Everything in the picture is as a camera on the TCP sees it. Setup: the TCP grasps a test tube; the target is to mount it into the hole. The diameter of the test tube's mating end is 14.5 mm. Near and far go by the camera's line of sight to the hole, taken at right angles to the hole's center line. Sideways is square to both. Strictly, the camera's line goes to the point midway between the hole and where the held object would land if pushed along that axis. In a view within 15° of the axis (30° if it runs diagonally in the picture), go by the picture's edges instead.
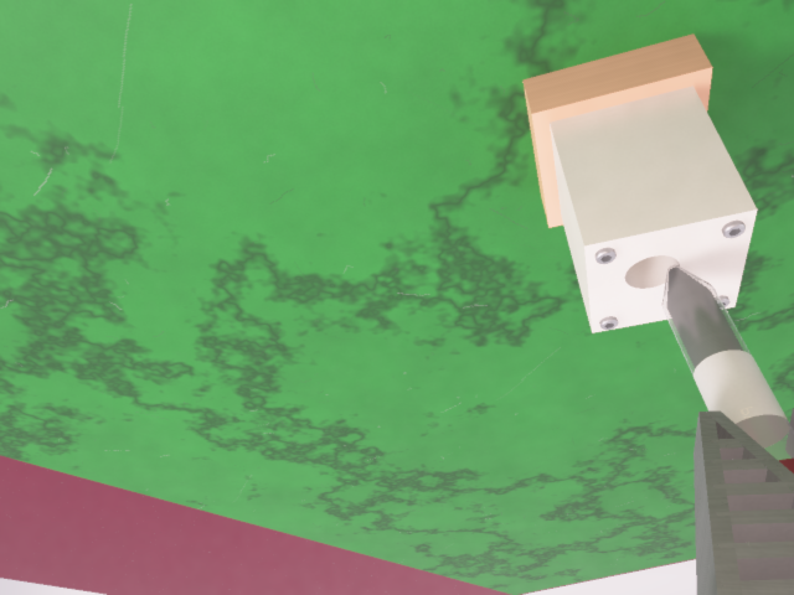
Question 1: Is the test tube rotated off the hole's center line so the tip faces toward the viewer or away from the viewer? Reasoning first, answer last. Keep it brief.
If it were straight, the test tube would be seen about 56° from end-on
It's seen about 46° from end-on
Its back end leans 56 - 46 = 10° toward the viewer, so its tip points away from the viewer
Answer: Away
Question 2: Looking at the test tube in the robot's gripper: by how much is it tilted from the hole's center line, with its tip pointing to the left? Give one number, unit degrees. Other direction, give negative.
4
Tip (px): [673, 269]
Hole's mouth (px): [652, 272]
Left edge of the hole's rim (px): [625, 281]
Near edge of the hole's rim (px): [646, 258]
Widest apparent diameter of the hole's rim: 57 px
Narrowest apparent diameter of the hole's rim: 30 px
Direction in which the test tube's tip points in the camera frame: [-0.01, -0.68, 0.73]
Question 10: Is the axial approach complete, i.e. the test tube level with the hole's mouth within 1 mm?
Yes
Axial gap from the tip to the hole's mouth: 0.5 mm
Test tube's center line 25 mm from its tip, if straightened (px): [700, 340]
